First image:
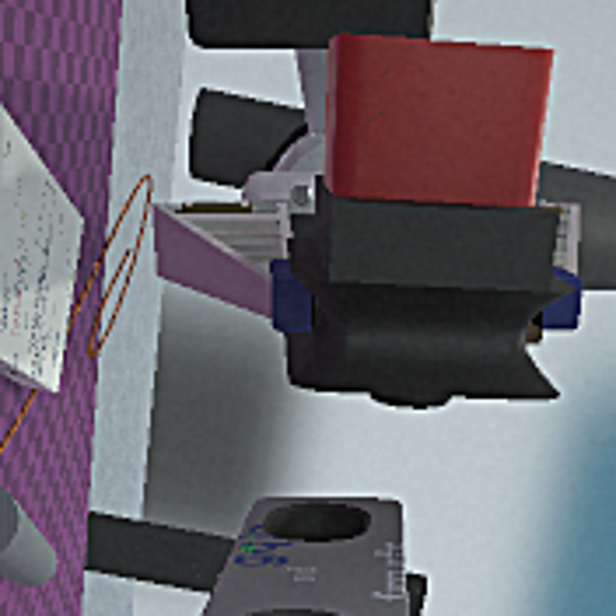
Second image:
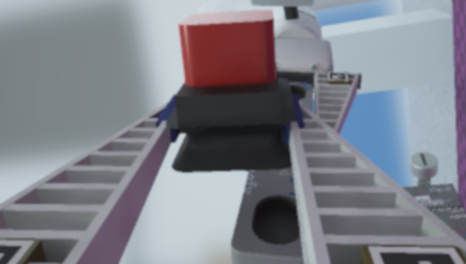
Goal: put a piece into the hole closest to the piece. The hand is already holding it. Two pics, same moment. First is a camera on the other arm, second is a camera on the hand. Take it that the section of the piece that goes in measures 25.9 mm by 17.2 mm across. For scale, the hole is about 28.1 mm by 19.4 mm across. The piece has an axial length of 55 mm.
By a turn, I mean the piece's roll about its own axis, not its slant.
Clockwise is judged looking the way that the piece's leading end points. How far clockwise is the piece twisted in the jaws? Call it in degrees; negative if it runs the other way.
0
